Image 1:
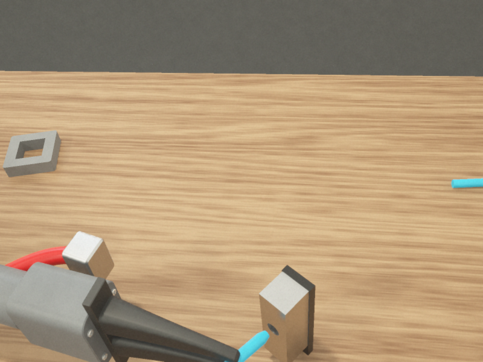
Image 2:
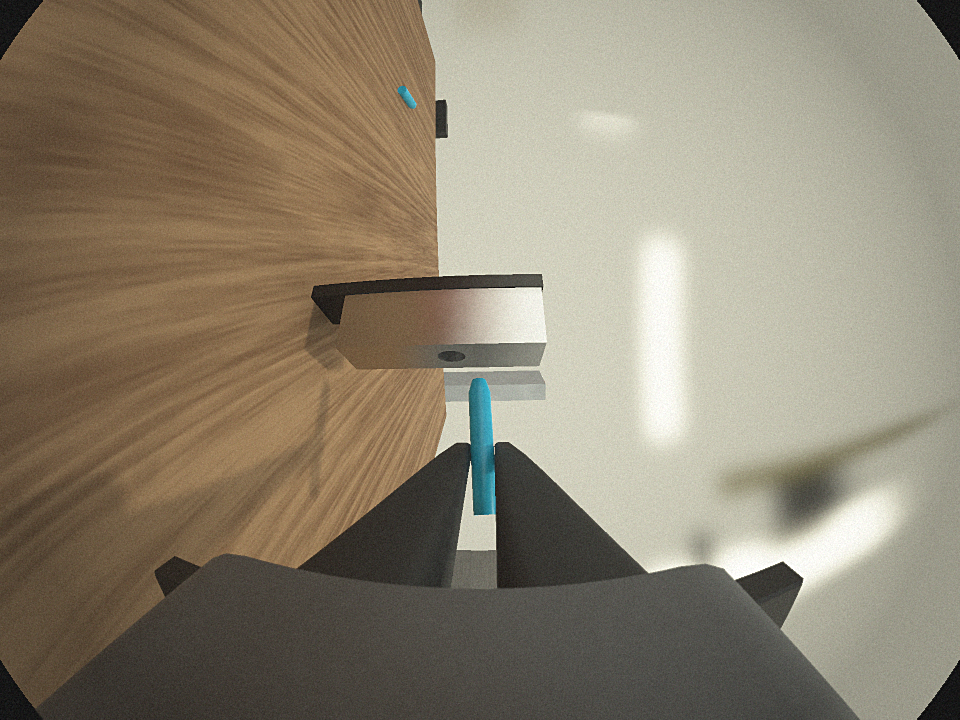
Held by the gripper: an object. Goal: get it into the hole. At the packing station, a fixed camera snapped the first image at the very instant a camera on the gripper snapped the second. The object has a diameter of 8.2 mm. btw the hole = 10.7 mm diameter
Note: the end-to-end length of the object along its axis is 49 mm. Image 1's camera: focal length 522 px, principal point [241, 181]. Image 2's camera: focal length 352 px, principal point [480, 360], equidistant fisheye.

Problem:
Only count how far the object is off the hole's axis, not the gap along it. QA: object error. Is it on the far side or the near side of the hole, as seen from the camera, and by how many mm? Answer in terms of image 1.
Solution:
Near side, 11 mm
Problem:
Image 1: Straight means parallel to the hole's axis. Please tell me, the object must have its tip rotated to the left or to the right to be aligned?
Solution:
To the left.
